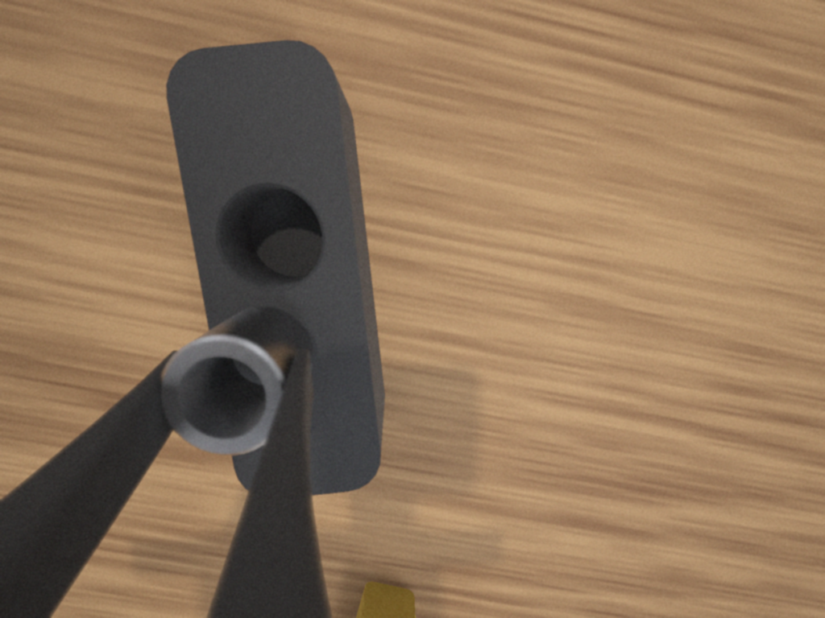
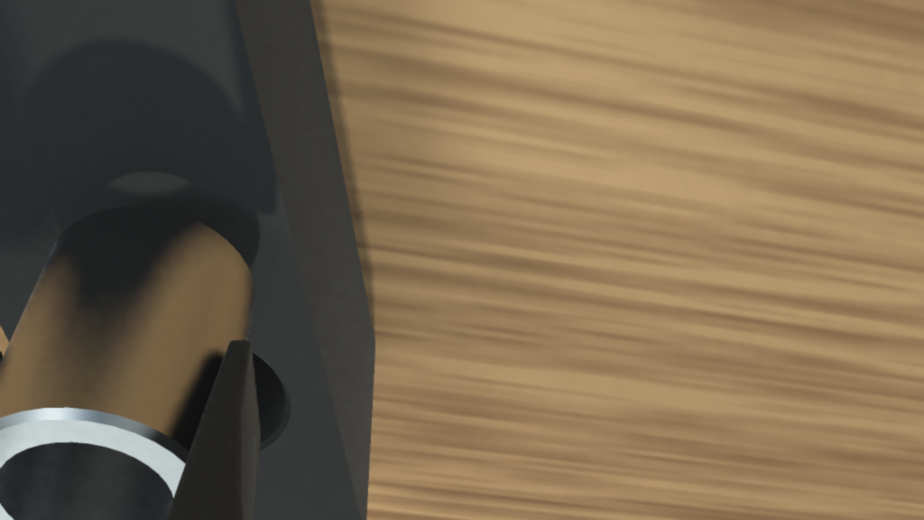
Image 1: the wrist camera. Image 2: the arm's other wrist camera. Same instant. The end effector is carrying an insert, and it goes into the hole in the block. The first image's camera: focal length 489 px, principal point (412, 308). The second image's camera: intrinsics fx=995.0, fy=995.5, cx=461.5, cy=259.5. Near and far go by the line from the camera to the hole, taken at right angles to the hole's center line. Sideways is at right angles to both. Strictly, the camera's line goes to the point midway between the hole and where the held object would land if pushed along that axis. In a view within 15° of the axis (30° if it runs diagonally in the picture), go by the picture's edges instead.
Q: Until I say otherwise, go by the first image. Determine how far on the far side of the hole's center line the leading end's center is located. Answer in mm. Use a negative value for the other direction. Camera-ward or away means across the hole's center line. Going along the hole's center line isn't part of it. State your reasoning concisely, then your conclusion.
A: The first image: leading end at (265, 353), hole at (270, 238)
The second image: leading end at (152, 287), hole at (193, 401)
Let g be the gap along the axis, d the offset away from the first image's camera, and s the offset downward in the first image
s ≈ 22.2 mm
In the first image it looks 7.0 mm out along the axis: 0.25 g + 0.9 d - 0.35 s = 7.0
In the second image it looks -11.4 mm out along the axis: 0.75 g - 0.49 d - 0.43 s = -11.4
Solving: g = 7.0 mm, d = 14.5 mm
Final answer: 14.5

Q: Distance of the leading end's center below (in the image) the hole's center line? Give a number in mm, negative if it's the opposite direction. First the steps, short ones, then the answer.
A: Leading end at (265, 353), hole at (270, 238)
Gap along the axis ≈ 7.0 mm
Pushed straight in, it lands at (272, 345)
Its miss has a component of 92.6 px down in the image
Scale that way ≈ 4.18 px/mm
Offset = 92.6 / 4.18 = 22.2 mm
Final answer: 22.2

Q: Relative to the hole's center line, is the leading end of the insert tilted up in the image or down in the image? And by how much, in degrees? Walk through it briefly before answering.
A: Leading end at (265, 353)
20 mm back along its center line: (237, 382)
If it were straight, that would be at (237, 382)
The difference has a component of 0.0 px down in the image
At about 5.14 px/mm, that's 0.0 / 5.14 = 0.0 mm
Its rear end leans asin(0.0 / 20) = 0° that way
Final answer: 0 degrees
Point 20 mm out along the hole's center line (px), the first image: (244, 243)
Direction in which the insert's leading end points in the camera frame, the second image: [-0.03, -0.64, 0.77]
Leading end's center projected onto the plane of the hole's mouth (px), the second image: (165, 248)

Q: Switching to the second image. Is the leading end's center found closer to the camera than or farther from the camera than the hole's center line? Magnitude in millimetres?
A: Closer, 25.1 mm

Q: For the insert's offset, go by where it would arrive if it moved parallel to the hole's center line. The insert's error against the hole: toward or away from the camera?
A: Toward

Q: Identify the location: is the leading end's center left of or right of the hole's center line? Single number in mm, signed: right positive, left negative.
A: -8.1

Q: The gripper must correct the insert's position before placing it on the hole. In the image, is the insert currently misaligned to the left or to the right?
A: To the left
